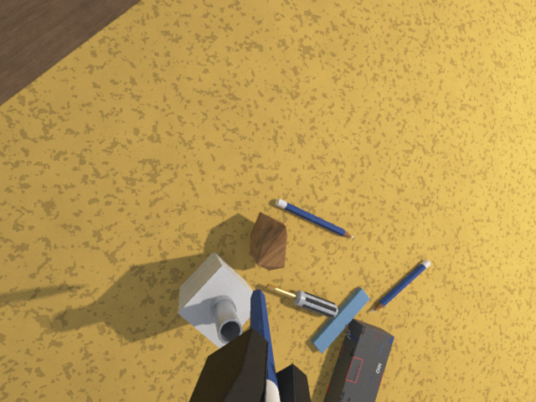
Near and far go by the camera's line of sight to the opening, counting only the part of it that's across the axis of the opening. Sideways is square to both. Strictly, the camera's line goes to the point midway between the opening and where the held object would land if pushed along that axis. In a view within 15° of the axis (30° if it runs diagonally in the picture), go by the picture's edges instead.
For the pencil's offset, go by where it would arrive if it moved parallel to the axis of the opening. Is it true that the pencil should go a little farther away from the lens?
Yes

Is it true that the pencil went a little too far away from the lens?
No

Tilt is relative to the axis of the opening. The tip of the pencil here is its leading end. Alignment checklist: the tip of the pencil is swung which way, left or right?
right

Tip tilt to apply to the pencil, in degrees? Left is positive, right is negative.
+12°

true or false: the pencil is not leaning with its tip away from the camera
false

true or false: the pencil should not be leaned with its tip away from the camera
true

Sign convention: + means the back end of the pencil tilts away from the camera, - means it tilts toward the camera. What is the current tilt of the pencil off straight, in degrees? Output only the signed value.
-9

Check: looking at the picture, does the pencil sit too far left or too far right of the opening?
Too far right

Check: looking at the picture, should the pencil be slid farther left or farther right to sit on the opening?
Farther left
